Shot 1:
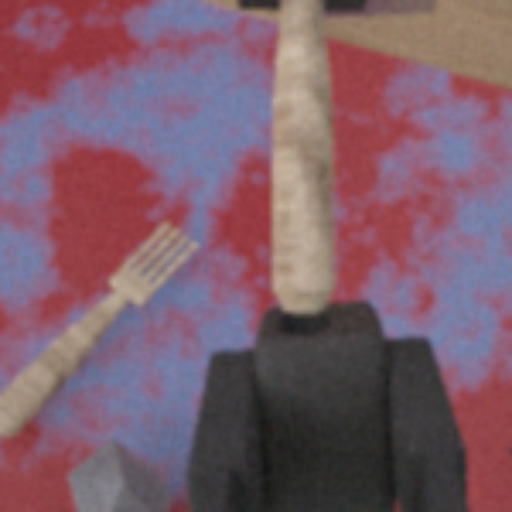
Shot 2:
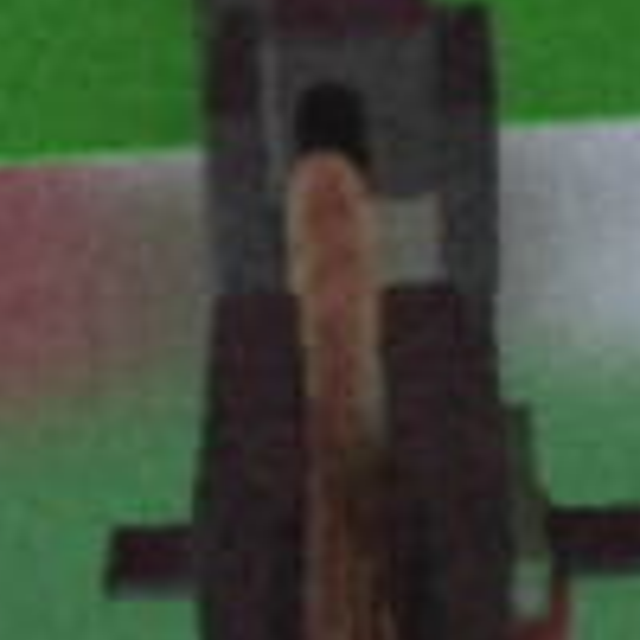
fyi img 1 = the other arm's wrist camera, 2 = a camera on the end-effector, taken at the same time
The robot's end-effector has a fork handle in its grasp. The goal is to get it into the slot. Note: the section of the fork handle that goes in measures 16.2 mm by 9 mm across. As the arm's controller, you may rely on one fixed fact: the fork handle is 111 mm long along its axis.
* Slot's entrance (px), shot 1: x=304, y=322
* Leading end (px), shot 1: x=303, y=310
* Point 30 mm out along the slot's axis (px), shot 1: x=294, y=169
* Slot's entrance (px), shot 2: x=331, y=134
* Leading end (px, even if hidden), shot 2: x=333, y=193
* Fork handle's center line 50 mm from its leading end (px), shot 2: x=342, y=368
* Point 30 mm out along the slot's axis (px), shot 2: x=324, y=255
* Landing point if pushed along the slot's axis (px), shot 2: x=334, y=178
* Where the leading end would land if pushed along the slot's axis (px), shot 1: x=304, y=331
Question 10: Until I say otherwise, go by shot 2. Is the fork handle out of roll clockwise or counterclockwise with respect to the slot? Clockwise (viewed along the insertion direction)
Counterclockwise
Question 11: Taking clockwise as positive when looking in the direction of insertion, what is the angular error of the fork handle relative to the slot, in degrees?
-20°
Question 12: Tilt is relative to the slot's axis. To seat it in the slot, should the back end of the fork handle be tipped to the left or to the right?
left
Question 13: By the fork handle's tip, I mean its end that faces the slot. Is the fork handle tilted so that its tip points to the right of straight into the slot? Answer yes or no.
no
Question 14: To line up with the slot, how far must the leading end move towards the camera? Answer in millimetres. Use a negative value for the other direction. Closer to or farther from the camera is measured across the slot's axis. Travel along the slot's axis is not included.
7.2
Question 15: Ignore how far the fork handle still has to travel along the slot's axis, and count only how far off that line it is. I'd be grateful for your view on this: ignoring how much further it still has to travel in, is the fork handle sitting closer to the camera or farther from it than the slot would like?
farther
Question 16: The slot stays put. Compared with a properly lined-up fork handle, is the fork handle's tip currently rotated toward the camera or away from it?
The tip is rotated 10° away from the camera.
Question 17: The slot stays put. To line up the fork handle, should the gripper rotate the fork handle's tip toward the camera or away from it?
Rotate the tip 10° toward the camera.
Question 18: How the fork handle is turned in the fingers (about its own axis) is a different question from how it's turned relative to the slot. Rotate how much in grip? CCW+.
-20°
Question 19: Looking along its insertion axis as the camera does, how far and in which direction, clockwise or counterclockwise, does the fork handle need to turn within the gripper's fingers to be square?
It needs to turn 20° clockwise in the fingers.
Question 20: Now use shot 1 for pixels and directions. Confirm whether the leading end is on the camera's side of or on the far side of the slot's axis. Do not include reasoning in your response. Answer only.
Camera's side
